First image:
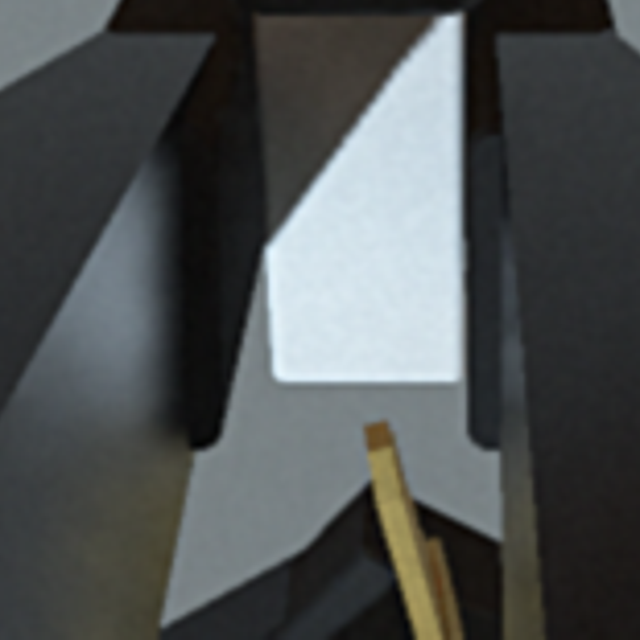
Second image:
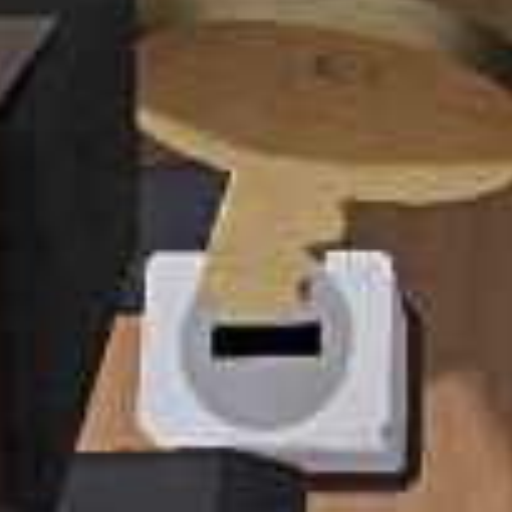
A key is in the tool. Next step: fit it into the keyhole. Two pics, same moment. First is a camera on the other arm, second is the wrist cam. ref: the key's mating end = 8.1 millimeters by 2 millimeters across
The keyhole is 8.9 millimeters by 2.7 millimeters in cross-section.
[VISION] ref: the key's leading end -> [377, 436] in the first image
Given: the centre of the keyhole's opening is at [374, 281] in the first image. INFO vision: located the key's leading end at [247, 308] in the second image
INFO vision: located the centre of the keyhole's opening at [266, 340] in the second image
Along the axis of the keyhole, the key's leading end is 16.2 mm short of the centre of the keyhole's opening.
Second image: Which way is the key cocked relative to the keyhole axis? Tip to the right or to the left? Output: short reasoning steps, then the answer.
Tip at [247, 308]
50 mm back along its center line: [347, 51]
If it were straight, that would be at [158, 160]
The difference has a component of 180.3 px to the right
At about 17.54 px/mm, that's 180.3 / 17.54 = 10.3 mm
Its tail end leans asin(10.3 / 50) = 12° that way, so its tip points to the left
So: Left

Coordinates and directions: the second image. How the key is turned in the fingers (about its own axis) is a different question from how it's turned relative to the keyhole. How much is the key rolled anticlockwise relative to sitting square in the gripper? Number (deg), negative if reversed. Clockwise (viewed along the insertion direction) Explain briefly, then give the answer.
Across its tip, its midline runs from [231, 305] to [263, 311]
Square in the fingers, that would run from [231, 307] to [263, 309]
So it's rolled about 9° clockwise
So: -9

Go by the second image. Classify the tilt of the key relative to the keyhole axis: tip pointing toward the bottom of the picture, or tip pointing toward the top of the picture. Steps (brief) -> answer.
Tip at [247, 308]
50 mm back along its center line: [347, 51]
If it were straight, that would be at [158, 160]
The difference has a component of 116.0 px toward the top of the picture
At about 17.5 px/mm, that's 116.0 / 17.5 = 6.6 mm
Its tail end leans asin(6.6 / 50) = 8° that way, so its tip points toward the bottom of the picture
So: Down

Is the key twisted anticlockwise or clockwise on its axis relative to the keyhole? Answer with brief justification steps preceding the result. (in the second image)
Across its tip, its midline runs from [231, 305] to [263, 311]
Matched to the keyhole, that would run from [231, 307] to [263, 309]
So it's rolled about 9° clockwise
So: Clockwise
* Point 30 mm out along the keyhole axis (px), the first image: [381, 559]
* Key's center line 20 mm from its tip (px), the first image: [414, 564]
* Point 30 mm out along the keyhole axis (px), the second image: [226, 274]
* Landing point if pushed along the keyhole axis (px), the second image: [267, 341]
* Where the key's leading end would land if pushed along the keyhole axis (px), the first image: [373, 281]
